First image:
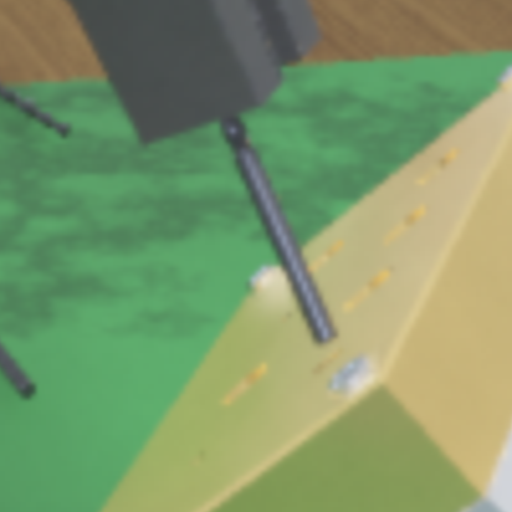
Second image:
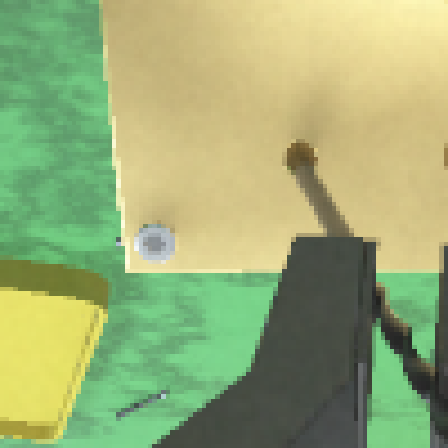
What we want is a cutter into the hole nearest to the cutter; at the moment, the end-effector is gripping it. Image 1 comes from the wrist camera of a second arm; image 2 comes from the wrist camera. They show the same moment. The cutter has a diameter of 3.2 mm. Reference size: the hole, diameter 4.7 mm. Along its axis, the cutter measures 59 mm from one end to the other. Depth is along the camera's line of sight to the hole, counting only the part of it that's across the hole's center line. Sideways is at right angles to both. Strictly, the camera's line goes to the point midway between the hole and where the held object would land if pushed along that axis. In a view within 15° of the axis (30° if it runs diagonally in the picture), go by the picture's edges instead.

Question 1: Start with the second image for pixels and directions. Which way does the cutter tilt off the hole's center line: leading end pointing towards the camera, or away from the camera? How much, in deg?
0.5° towards
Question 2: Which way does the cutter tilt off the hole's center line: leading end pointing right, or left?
left
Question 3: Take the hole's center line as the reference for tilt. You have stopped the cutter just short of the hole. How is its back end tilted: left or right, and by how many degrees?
Right, 22.2°
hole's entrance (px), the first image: (326, 362)
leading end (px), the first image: (328, 342)
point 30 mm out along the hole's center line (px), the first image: (168, 184)
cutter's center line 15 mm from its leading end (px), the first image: (280, 234)
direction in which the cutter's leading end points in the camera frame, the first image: [0.41, 0.91, 0.02]
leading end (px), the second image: (304, 173)
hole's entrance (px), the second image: (300, 158)
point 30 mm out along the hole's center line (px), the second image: (269, 228)
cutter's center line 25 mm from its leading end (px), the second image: (355, 260)
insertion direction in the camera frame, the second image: [0.06, -0.40, 0.91]
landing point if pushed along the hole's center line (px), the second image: (305, 169)
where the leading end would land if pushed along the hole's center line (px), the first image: (337, 352)
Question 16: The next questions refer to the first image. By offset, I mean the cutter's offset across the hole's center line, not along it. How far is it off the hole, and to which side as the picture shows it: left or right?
2 mm to the right
